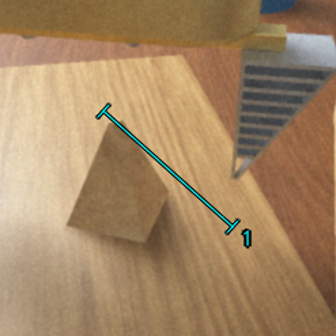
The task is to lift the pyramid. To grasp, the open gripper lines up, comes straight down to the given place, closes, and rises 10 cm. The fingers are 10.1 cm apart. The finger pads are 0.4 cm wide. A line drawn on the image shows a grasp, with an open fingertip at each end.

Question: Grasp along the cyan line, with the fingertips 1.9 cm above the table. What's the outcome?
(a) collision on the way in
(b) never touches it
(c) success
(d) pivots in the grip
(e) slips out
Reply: b
